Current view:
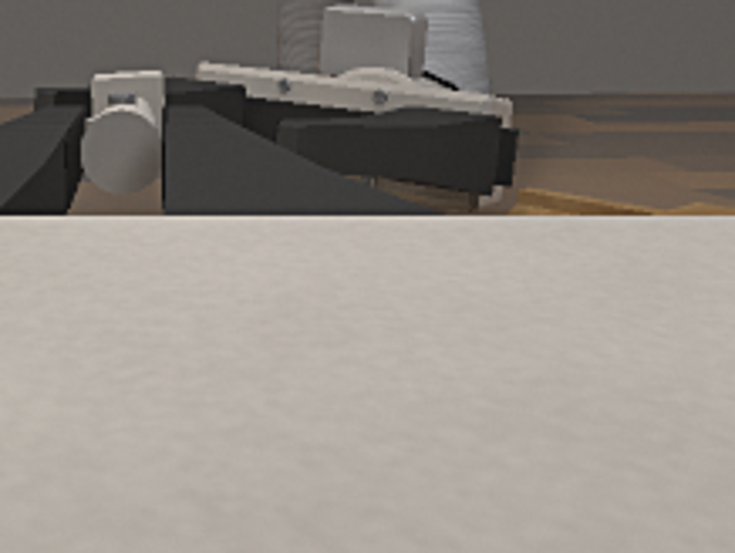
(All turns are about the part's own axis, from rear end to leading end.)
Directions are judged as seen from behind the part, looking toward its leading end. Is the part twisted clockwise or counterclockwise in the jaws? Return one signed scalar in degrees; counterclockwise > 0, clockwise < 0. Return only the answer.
4
